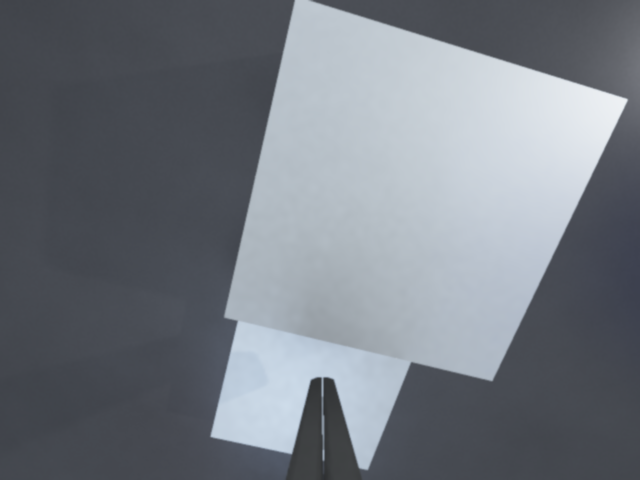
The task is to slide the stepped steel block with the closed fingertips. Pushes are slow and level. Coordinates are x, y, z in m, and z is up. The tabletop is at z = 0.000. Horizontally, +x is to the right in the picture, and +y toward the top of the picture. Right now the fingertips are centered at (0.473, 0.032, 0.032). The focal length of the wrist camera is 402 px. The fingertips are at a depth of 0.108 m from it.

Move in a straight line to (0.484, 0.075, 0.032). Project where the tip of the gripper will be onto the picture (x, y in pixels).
(369, 238)

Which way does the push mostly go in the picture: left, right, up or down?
up

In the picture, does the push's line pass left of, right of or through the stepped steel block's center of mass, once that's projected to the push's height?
Through it

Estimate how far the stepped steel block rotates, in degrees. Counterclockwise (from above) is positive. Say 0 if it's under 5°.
0

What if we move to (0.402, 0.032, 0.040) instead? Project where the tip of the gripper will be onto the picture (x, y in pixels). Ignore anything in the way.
(41, 411)

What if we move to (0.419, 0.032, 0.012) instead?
(153, 347)

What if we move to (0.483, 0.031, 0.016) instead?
(357, 357)

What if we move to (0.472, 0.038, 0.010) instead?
(321, 328)

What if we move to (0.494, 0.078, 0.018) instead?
(402, 211)
